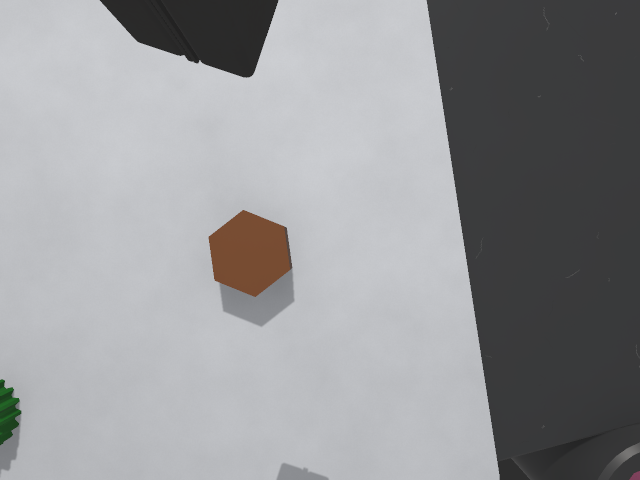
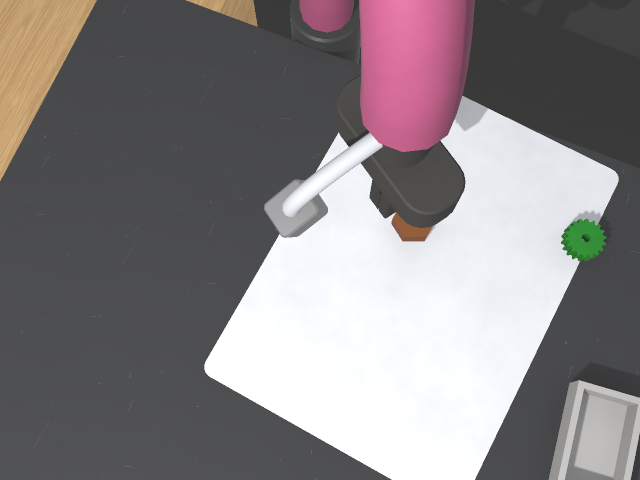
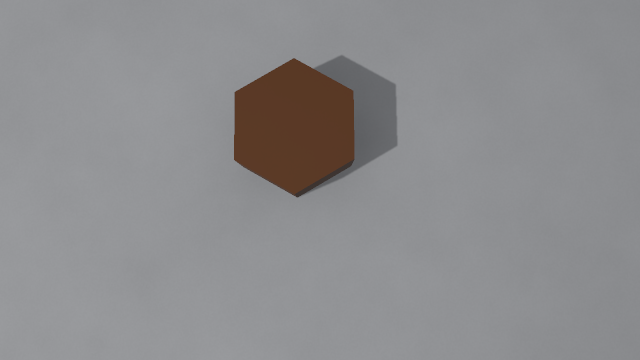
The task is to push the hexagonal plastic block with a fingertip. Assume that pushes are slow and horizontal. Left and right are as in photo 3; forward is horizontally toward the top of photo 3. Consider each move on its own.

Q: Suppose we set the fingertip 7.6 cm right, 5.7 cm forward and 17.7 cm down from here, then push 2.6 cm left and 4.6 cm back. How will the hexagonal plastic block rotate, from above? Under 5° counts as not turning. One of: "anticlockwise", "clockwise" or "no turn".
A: anticlockwise

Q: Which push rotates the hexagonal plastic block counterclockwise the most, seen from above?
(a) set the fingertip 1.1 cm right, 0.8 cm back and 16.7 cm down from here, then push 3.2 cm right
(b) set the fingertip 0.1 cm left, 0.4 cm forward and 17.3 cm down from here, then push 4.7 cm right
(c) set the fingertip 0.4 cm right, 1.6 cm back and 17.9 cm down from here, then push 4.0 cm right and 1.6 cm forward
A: (a)

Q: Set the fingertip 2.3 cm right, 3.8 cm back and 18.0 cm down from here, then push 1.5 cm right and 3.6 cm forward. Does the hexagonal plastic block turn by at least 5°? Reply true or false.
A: true
